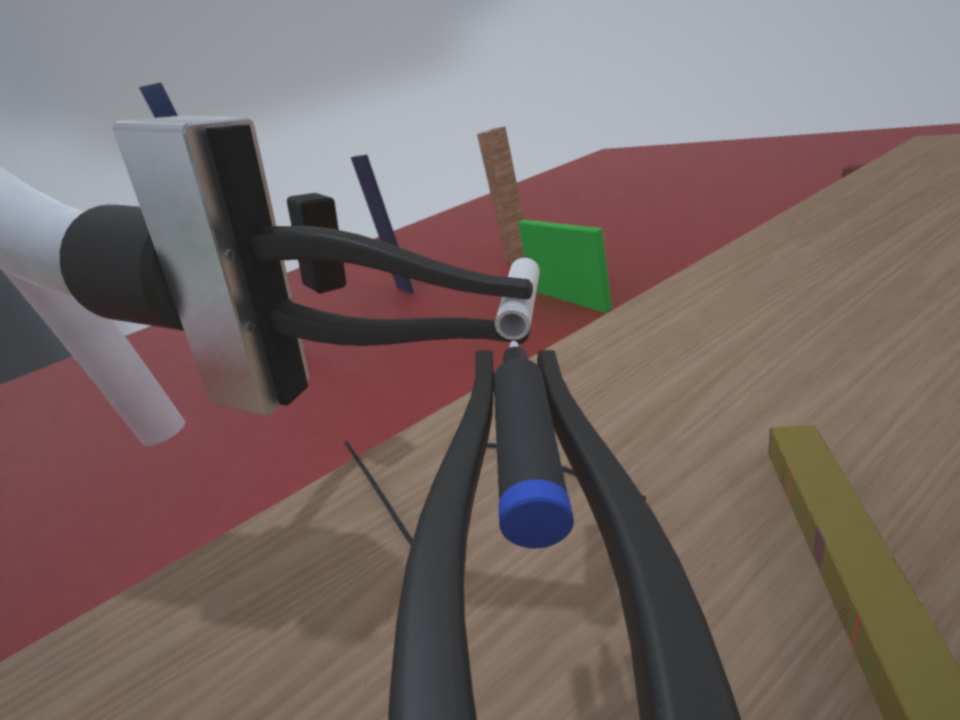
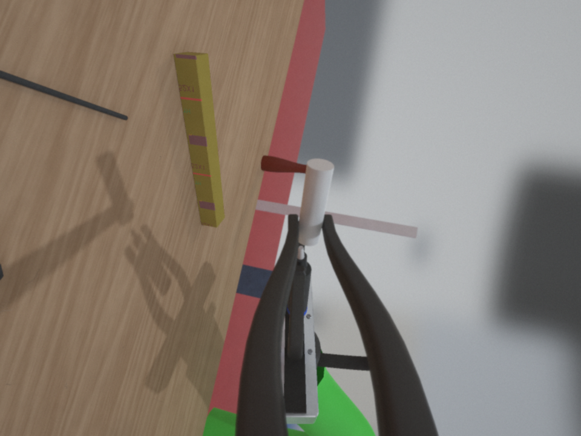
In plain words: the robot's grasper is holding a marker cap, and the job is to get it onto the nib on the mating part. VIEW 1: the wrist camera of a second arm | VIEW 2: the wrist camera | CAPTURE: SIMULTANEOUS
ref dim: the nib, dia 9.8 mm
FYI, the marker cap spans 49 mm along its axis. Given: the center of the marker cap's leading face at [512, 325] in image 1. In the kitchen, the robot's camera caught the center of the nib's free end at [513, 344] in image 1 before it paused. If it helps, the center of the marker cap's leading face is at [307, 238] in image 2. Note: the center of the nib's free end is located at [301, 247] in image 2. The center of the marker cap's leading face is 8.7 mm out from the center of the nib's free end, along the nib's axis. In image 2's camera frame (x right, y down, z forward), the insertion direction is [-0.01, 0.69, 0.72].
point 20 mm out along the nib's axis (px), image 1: [510, 321]
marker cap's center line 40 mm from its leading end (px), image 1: [522, 280]
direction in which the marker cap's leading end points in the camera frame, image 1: [-0.17, 0.57, -0.80]
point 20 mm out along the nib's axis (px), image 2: [302, 226]
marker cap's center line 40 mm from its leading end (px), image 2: [317, 180]
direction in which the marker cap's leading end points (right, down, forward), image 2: [-0.10, 0.80, 0.59]
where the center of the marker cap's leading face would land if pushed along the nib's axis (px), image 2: [306, 247]
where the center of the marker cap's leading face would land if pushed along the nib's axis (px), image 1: [513, 335]
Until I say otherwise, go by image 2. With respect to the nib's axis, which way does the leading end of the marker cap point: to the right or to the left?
left
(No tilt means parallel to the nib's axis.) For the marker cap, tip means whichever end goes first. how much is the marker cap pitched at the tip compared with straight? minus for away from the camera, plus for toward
+10.4°
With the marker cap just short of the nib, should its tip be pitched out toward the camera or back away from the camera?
Back away from the camera
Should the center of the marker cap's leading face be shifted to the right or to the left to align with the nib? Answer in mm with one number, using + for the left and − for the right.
3.7
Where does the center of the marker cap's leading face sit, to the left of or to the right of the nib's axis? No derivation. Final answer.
right
